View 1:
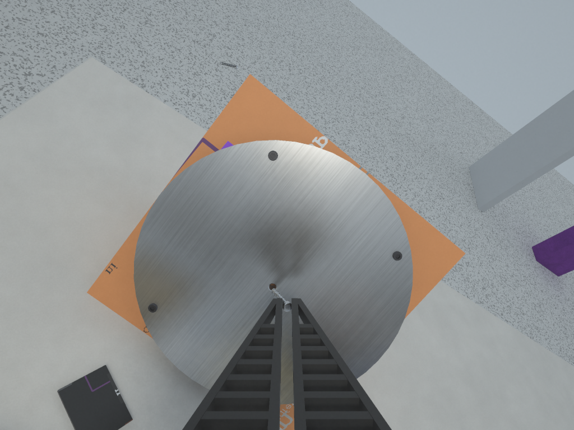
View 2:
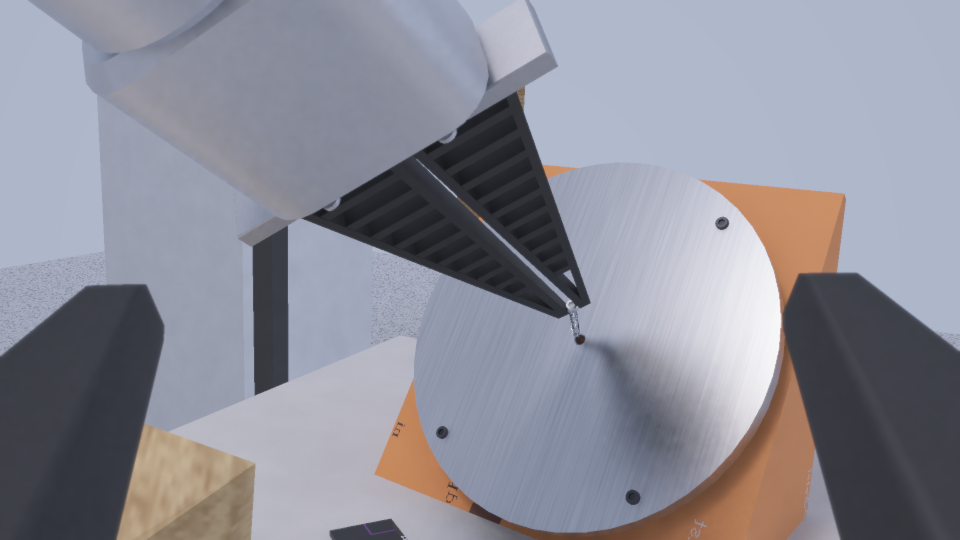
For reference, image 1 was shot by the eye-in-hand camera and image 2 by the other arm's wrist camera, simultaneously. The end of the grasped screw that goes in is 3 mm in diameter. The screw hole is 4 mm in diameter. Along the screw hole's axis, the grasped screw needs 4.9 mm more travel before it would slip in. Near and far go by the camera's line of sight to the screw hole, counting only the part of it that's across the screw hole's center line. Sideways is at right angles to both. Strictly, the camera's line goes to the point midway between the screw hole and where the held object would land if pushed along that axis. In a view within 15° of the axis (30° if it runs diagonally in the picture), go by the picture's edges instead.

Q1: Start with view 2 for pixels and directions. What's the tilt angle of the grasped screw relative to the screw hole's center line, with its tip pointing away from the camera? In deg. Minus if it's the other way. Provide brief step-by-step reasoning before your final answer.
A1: Tip at (576, 333)
20 mm back along its center line: (572, 306)
If it were straight, that would be at (554, 313)
The difference has a component of 6.8 px nearer to the camera
At about 2.32 px/mm, that's 6.8 / 2.32 = 2.9 mm
Its tail end leans asin(2.9 / 20) = 8° that way, so its tip points further from the camera
Answer: 8
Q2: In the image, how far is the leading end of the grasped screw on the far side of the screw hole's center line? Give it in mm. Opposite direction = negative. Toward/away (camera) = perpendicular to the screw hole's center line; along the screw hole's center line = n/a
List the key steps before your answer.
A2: View 2: tip at (576, 333), screw hole at (579, 339)
View 1: tip at (273, 290), screw hole at (272, 287)
Let g be the gap along the axis, d the offset away from view 2's camera, and s the offset downward in view 2
s ≈ -0.7 mm
In view 2 it looks 2.3 mm out along the axis: 0.53 g + 0.85 d = 2.3
In view 1 it looks 1.8 mm out along the axis: 0.38 g - 0.79 d + 0.48 s = 1.8
Solving: g = 4.9 mm, d = -0.3 mm
Answer: -0.3
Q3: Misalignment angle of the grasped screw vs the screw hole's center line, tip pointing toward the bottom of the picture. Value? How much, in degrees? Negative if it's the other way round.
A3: 18
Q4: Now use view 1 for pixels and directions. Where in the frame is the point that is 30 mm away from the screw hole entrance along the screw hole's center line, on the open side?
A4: (270, 311)
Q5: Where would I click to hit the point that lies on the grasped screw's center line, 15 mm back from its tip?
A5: (283, 301)
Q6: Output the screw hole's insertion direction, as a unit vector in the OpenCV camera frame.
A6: [0.00, -0.20, 0.98]
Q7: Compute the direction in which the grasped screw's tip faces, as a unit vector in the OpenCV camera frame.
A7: [-0.34, -0.18, 0.92]
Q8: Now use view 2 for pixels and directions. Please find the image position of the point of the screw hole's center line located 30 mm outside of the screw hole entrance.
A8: (546, 309)
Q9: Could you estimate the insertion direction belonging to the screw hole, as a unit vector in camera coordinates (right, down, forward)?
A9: [0.49, 0.42, 0.77]
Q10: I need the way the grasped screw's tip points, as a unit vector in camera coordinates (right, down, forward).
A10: [0.17, 0.54, 0.82]
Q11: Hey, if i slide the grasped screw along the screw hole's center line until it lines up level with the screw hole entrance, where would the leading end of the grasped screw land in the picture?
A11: (581, 338)
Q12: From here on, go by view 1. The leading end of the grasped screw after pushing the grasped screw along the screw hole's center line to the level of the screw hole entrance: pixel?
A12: (274, 287)
